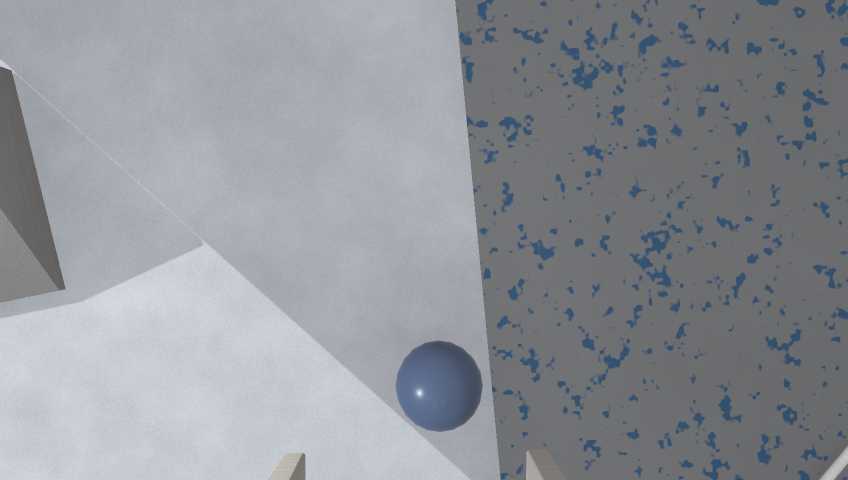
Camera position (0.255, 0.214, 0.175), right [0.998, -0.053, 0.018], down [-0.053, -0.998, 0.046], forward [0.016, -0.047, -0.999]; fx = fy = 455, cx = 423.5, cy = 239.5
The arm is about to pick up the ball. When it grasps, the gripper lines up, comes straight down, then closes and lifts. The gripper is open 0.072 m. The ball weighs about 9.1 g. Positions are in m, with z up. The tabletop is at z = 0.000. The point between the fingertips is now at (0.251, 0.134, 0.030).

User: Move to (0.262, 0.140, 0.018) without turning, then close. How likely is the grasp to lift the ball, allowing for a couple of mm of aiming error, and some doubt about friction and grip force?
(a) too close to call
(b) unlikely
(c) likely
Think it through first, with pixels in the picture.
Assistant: Open fingertips: (342, 429) and (547, 427)
Their height above the table: 0.018 m
Way in: clear.
The fingers overlap it by 0.010 m from their tips.
They only catch its edge, so the first finger pushes it aside.
Answer: b
